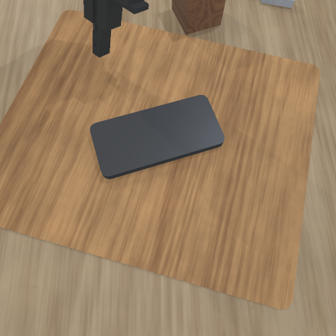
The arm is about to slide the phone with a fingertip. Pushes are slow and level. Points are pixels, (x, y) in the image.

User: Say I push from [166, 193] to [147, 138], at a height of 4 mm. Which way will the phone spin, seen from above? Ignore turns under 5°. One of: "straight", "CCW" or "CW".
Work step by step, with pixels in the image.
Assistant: In the image, it goes mostly up.
The center of mass is at [157, 135].
The push's line passes left of the center of mass.
Pushing up, left of the center of mass, turns it clockwise.
Answer: CW
